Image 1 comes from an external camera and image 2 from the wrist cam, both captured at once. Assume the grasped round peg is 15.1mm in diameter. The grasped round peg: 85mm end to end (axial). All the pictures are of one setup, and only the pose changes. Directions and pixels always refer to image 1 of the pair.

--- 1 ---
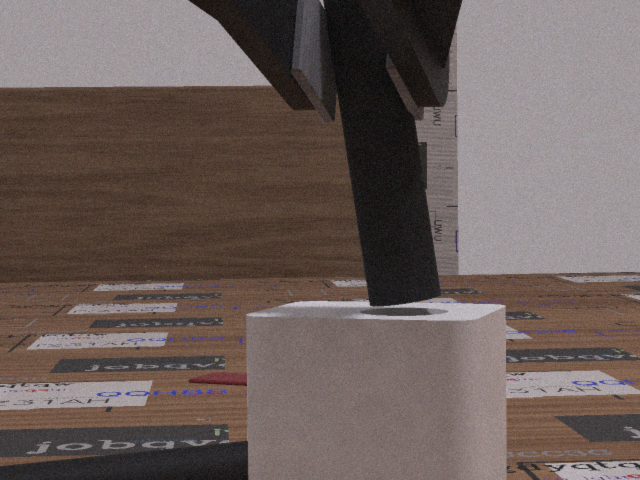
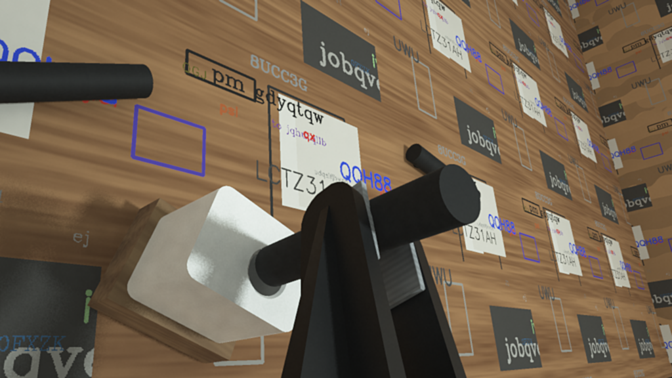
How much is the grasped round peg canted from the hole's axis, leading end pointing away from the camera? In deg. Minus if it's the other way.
1.2

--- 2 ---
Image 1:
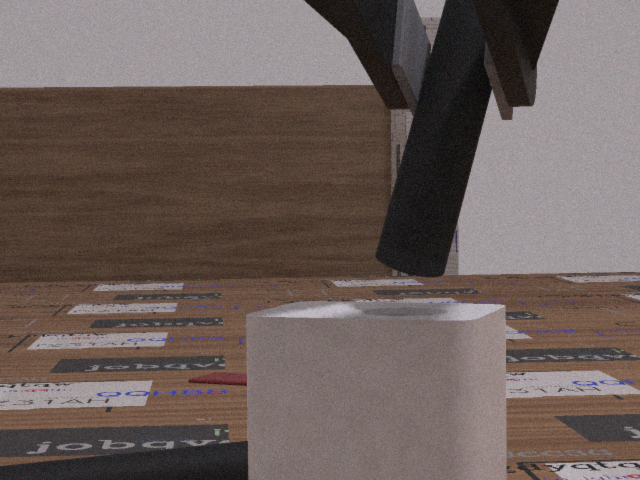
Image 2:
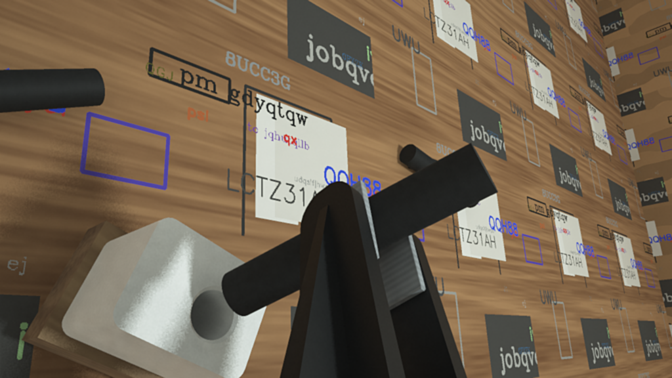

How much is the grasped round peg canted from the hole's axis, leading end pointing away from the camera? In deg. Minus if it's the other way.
-21.5

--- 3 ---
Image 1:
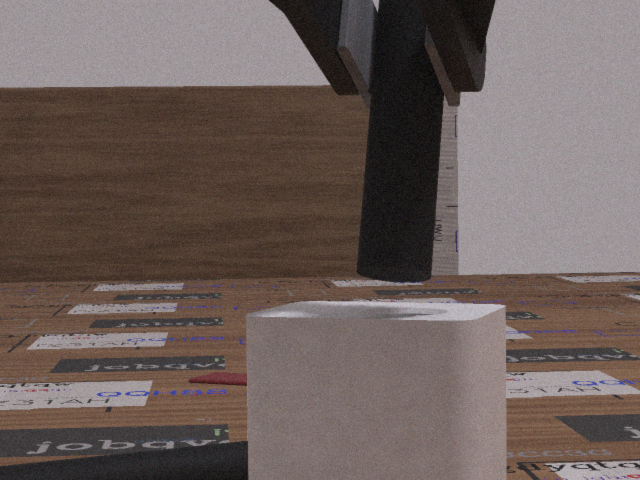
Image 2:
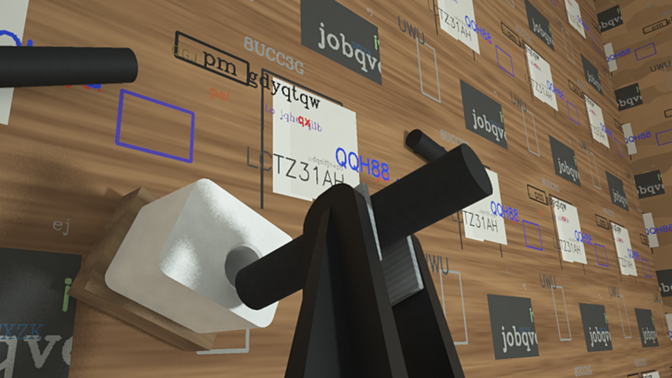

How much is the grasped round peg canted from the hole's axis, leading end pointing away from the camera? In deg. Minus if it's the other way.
-15.7
